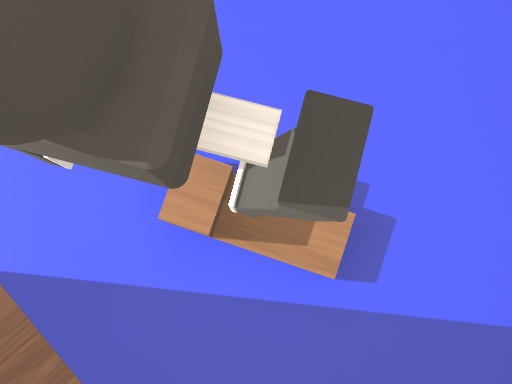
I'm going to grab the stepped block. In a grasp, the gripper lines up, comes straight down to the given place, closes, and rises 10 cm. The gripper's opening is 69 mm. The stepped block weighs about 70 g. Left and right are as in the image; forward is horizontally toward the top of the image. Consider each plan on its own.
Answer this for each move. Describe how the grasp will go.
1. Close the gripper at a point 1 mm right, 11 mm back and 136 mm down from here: It's held firmly, and lifts cleanly.
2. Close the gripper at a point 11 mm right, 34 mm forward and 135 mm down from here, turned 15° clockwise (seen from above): It slips out as the fingers close.
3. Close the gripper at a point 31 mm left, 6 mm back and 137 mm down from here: A finger hits the stepped block on the way in.
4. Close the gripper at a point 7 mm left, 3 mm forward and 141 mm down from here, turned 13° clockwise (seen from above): It's held firmly, and lifts cleanly.
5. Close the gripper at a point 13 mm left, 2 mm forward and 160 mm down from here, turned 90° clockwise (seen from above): It's held firmly, and lifts cleanly.
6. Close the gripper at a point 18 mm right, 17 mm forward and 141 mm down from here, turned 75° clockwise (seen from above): A finger hits the stepped block on the way in.
